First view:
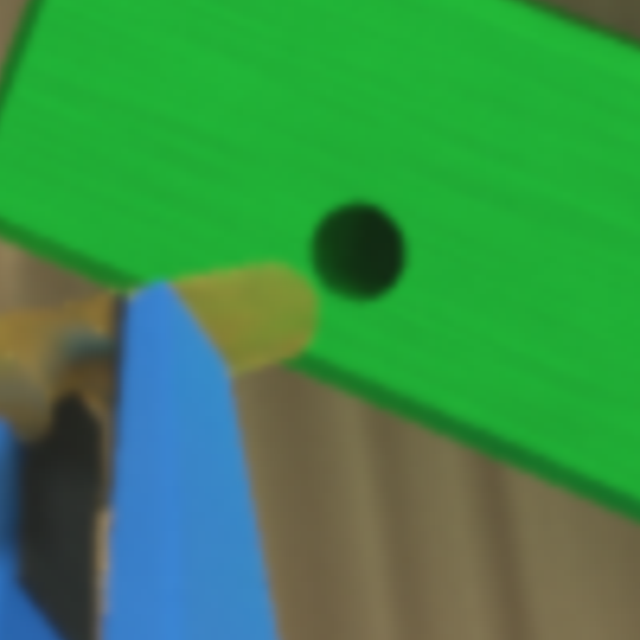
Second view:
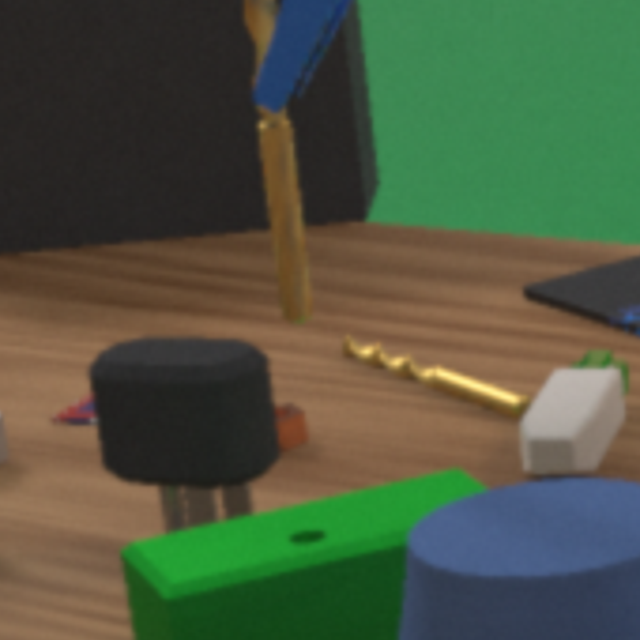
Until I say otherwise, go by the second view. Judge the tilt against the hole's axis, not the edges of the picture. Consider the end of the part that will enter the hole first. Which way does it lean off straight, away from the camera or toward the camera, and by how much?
Toward the camera, 2°

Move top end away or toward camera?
toward

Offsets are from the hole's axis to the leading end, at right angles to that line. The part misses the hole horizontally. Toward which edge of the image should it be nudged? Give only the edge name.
left

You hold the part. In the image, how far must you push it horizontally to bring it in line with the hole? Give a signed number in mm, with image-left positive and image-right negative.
+3.3 mm

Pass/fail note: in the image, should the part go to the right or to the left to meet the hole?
To the left

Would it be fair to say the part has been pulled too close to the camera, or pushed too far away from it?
pushed

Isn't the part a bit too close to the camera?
No
